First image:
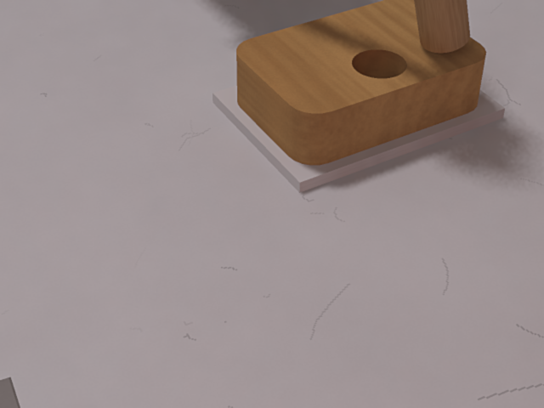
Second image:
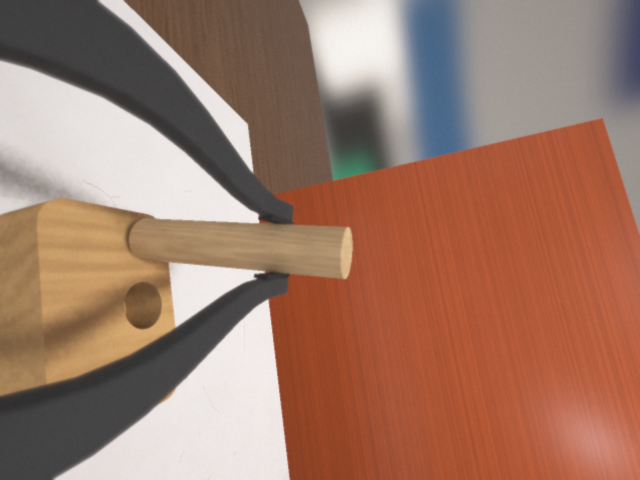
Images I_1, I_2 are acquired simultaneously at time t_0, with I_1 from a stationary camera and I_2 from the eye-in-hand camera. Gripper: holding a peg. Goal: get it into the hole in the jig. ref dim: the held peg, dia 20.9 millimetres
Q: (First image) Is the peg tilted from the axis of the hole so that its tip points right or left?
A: Right
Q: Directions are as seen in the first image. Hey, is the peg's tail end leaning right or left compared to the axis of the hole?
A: Left
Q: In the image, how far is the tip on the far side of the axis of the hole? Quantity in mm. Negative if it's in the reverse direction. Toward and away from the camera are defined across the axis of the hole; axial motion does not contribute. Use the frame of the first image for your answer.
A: 19.2
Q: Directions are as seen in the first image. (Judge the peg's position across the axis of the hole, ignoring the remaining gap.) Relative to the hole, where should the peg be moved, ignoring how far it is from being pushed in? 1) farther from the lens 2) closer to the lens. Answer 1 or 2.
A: 2
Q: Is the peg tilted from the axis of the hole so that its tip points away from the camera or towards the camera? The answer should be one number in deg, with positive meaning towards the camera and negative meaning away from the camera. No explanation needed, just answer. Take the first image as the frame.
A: -7
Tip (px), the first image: [444, 37]
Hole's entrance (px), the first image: [379, 63]
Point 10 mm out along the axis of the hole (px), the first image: [381, 42]
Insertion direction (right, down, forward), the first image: [-0.01, 0.77, 0.64]
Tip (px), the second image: [147, 239]
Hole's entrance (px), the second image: [144, 305]
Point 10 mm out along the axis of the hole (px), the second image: [161, 302]
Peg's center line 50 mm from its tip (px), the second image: [235, 245]
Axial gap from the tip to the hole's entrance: 4.0 mm
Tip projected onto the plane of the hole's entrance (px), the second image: [140, 240]
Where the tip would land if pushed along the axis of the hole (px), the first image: [443, 46]
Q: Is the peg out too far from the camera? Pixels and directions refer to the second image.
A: Yes
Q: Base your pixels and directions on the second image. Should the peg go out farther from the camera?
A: No
